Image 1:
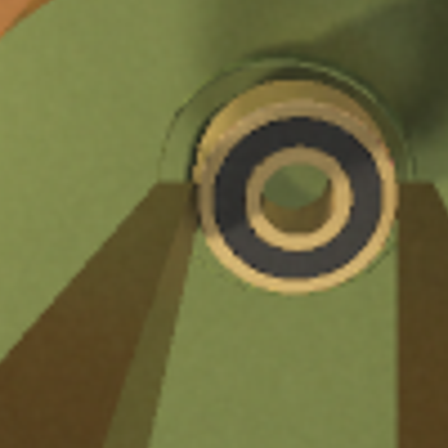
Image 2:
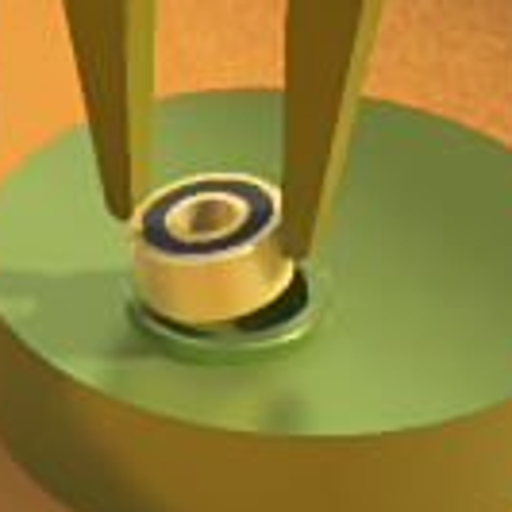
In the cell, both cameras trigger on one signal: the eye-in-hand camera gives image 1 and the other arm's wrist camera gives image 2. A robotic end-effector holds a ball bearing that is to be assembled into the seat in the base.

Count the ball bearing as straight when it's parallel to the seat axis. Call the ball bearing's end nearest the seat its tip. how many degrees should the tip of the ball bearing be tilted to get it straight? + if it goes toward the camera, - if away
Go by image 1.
+7°
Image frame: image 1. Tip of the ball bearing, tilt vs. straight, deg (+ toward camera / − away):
-7°
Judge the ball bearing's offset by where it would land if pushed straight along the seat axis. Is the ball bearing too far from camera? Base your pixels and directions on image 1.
No
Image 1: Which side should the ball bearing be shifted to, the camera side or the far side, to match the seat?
The far side, 2.7 mm.
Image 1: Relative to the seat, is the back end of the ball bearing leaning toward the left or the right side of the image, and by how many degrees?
Toward the right side, 8 degrees
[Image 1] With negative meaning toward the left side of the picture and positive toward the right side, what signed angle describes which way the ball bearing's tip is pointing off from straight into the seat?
-8°
